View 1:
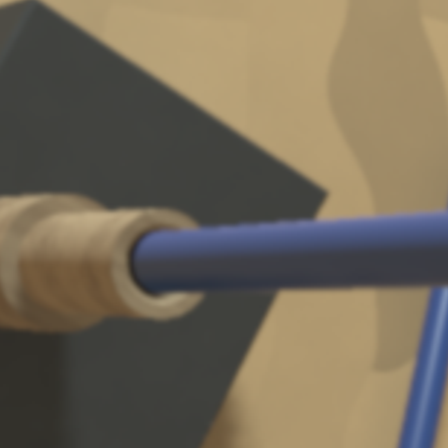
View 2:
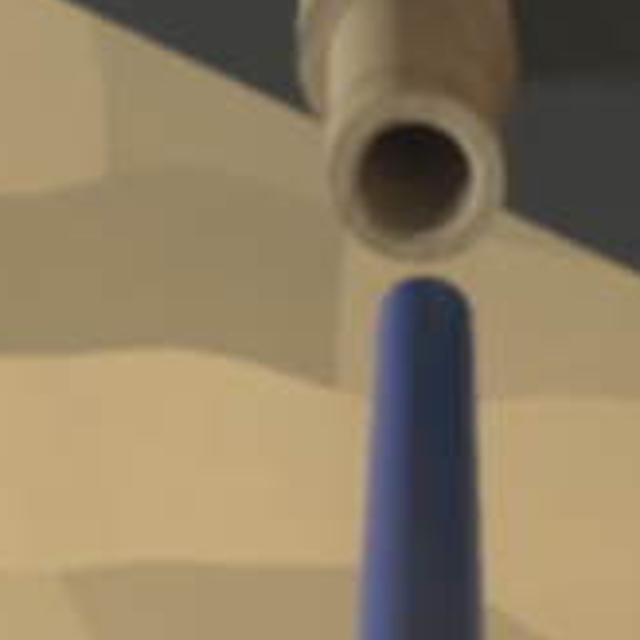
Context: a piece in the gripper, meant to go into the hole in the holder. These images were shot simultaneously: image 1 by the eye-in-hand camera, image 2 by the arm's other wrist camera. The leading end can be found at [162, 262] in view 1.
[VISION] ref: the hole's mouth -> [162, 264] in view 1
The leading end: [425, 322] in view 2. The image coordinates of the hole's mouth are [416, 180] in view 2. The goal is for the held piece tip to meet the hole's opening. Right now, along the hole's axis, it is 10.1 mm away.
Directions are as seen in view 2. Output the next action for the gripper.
Tilt the piece's tail end 3 degrees farther from the camera, pivoting on its leading end. Move the piece 4.6 mm closer to the camera. Then guide it straight in.
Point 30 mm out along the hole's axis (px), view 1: [322, 265]
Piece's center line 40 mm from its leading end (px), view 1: [431, 250]
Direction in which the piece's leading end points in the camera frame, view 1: [-0.62, 0.04, 0.78]
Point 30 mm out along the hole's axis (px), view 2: [430, 384]
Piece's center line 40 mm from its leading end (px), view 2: [420, 627]
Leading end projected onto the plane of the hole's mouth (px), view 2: [421, 258]
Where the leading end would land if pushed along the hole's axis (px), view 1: [115, 262]
